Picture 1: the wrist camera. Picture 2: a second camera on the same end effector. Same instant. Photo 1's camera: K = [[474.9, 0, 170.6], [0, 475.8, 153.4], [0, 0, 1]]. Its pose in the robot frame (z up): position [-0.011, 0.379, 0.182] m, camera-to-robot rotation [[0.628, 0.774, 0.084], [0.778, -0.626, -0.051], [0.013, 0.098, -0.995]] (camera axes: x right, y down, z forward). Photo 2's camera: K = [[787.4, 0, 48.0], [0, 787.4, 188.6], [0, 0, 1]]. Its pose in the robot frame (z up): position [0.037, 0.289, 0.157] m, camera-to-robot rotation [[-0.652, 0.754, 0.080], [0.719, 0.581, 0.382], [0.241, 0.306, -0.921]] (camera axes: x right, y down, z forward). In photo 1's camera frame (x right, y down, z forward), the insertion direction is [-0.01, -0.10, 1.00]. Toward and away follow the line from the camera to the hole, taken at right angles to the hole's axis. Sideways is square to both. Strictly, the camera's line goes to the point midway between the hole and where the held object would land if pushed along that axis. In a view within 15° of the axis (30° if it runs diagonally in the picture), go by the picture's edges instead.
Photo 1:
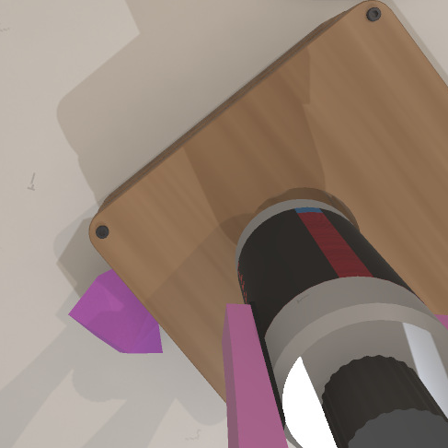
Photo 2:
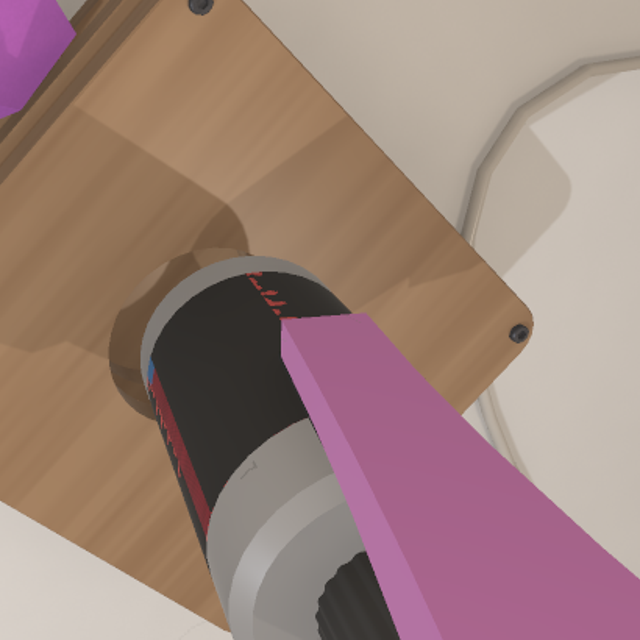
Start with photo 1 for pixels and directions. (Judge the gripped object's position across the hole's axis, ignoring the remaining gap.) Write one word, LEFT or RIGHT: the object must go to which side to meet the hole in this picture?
RIGHT
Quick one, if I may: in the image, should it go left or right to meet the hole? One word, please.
right
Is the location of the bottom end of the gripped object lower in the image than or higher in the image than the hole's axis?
Higher
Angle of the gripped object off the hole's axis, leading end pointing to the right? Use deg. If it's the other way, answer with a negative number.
+1
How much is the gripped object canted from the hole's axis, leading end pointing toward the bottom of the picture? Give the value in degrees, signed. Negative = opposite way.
-9
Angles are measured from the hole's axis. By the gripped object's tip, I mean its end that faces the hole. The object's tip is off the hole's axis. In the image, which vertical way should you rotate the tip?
Down
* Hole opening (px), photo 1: (302, 246)
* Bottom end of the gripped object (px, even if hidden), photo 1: (295, 254)
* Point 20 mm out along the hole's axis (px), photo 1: (322, 267)
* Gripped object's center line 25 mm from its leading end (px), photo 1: (321, 302)
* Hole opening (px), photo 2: (202, 339)
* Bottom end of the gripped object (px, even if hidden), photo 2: (239, 345)
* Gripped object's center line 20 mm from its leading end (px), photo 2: (280, 412)
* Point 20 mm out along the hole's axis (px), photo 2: (252, 396)
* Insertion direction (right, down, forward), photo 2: [-0.24, -0.31, 0.92]
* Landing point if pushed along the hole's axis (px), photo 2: (207, 312)
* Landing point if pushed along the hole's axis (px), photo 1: (284, 241)
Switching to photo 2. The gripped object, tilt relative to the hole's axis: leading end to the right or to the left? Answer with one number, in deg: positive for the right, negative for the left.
+7
